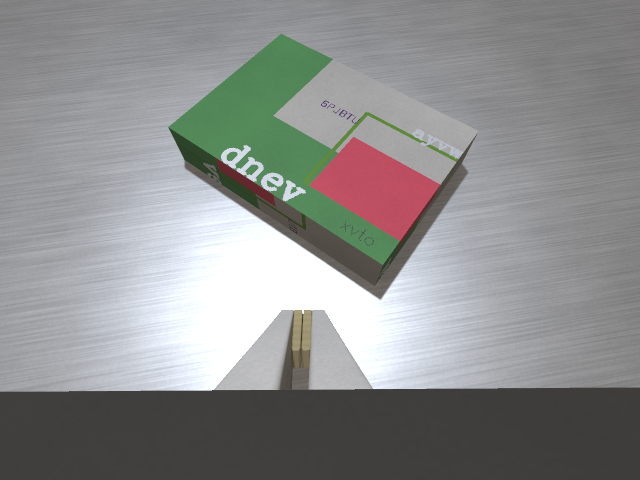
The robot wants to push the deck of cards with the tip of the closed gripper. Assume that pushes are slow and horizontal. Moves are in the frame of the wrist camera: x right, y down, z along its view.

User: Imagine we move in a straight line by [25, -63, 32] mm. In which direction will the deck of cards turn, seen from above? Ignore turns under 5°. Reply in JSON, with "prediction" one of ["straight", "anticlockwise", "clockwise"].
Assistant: {"prediction": "anticlockwise"}

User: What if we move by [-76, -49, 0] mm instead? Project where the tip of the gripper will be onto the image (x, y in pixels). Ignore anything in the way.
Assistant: [28, 140]

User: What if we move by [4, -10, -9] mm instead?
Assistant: [318, 286]
